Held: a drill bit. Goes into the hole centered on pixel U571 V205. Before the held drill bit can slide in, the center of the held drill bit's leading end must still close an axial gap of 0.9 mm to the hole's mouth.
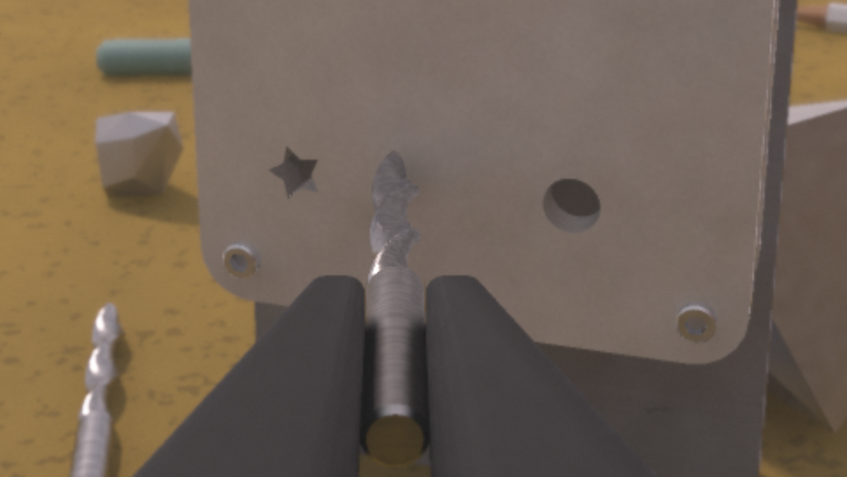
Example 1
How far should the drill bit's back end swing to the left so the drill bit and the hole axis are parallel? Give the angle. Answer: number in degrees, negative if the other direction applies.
18
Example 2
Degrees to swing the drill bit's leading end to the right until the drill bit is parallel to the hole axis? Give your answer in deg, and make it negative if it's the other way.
18
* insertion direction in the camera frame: [0.27, -0.28, 0.92]
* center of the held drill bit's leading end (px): [395, 172]
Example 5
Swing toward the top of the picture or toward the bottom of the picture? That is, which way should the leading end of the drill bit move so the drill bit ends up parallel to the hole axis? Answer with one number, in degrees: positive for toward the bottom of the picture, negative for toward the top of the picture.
-3
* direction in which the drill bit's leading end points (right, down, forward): [-0.03, -0.24, 0.97]
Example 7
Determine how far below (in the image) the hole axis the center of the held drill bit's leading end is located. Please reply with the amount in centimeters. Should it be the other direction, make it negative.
-0.20
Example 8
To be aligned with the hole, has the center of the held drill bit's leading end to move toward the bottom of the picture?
yes
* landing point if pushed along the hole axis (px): [398, 169]
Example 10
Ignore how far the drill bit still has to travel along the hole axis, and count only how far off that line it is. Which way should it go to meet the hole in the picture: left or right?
Right
